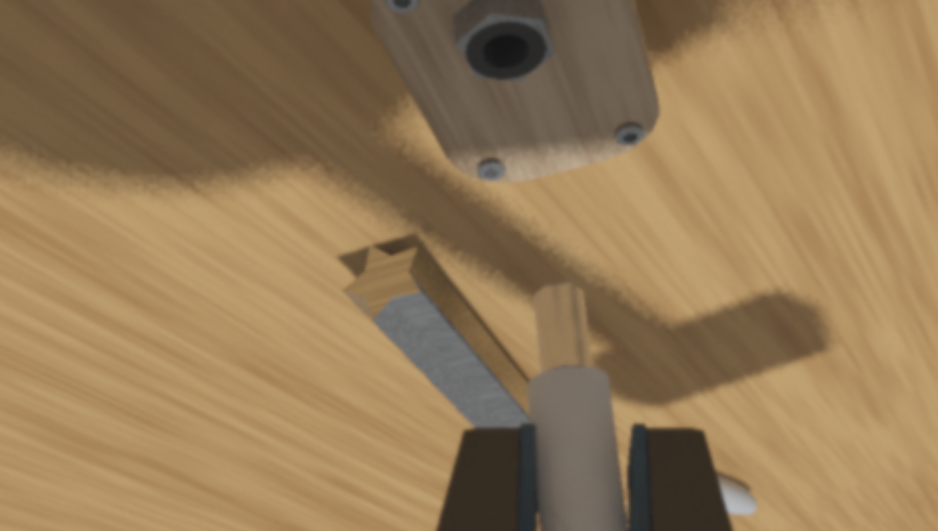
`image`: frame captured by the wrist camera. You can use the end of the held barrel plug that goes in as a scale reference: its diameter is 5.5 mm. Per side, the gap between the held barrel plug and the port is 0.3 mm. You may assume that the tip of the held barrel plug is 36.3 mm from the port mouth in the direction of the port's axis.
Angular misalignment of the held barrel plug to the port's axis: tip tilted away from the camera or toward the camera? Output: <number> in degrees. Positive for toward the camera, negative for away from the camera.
4
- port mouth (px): (506, 51)
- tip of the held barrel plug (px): (557, 289)
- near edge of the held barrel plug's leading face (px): (556, 281)
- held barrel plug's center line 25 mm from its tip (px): (582, 514)
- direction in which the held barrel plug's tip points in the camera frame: [-0.10, -0.87, 0.49]
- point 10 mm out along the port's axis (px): (513, 110)
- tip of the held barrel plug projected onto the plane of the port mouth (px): (523, 49)
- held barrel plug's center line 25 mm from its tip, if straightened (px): (588, 507)
